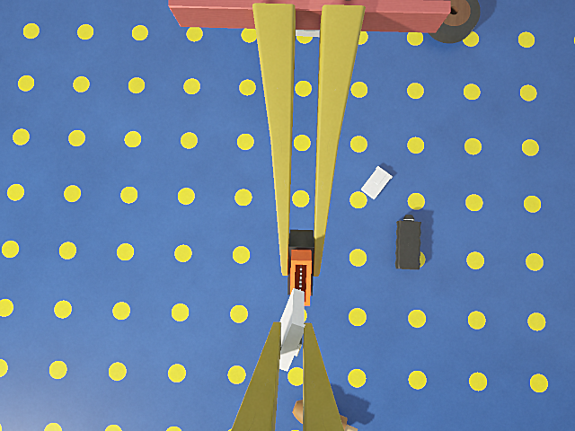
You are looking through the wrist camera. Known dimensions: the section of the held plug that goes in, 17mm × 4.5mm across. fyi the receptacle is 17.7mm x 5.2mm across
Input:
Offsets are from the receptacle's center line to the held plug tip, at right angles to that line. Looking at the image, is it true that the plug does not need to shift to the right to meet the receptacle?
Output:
No

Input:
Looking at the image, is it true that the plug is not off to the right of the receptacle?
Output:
Yes

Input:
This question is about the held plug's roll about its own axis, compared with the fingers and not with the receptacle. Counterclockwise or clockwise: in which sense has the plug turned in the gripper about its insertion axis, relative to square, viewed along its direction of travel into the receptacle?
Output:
Clockwise

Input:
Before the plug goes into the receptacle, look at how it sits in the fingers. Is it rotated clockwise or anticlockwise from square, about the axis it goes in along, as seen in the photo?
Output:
It's rotated clockwise from square.

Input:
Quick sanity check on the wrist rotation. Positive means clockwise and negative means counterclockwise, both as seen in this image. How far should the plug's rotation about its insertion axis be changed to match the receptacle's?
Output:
-18°

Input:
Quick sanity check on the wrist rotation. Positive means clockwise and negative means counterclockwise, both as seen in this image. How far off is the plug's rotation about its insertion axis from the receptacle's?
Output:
18°

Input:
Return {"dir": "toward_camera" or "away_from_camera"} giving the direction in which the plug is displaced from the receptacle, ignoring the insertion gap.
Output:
{"dir": "away_from_camera"}

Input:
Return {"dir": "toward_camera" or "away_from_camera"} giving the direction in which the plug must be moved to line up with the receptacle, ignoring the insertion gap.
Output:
{"dir": "toward_camera"}
